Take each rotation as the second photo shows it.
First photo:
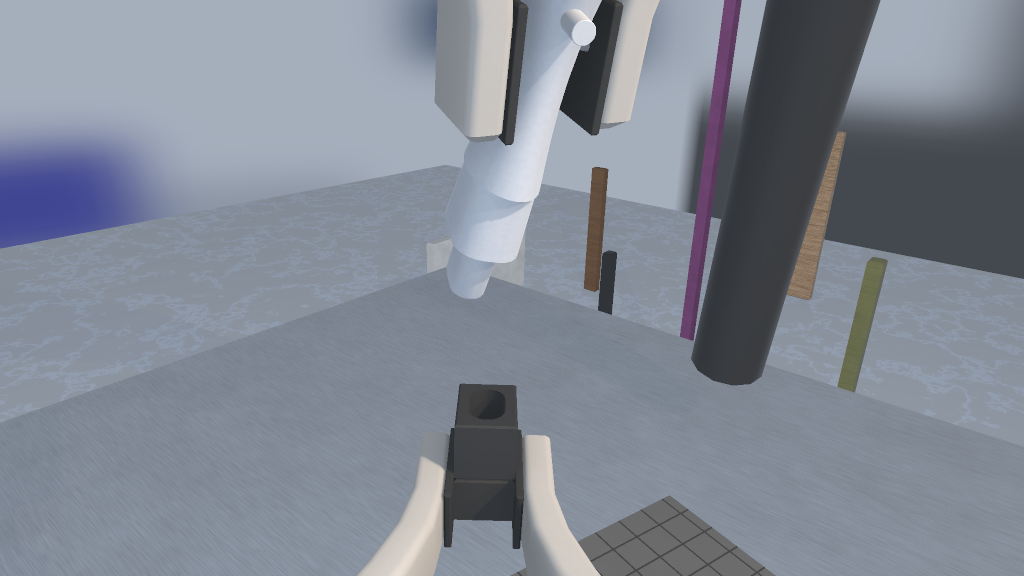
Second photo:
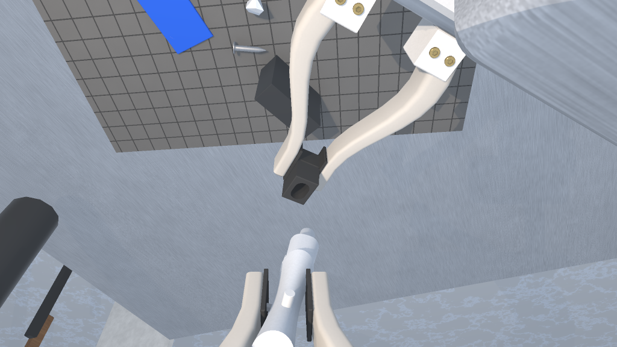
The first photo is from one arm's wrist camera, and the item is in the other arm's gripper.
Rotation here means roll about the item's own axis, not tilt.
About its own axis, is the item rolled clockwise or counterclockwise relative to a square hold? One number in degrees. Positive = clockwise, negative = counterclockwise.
12.0
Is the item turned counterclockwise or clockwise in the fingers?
clockwise
